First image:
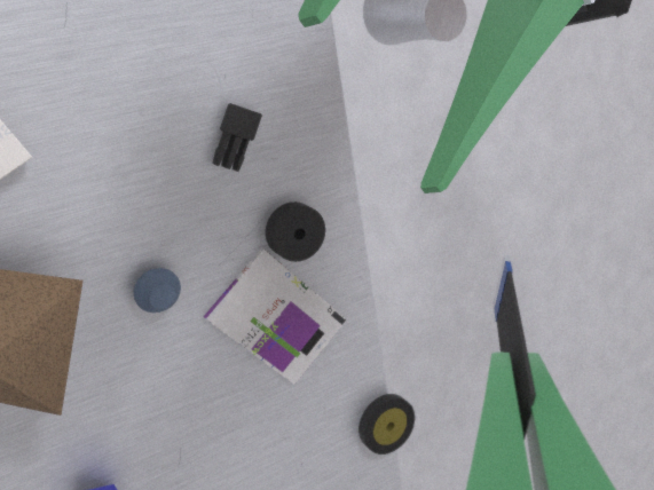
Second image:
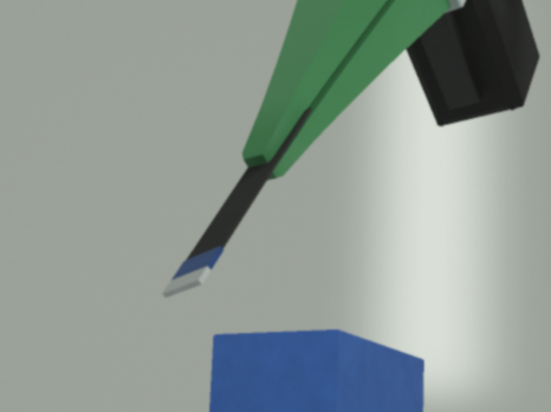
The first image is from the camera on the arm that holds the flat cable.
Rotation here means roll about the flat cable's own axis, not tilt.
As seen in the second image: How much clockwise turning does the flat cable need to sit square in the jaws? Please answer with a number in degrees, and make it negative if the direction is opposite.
12
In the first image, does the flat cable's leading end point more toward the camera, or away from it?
Away
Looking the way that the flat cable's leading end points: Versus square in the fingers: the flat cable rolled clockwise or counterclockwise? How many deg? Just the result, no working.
Clockwise, 12 deg
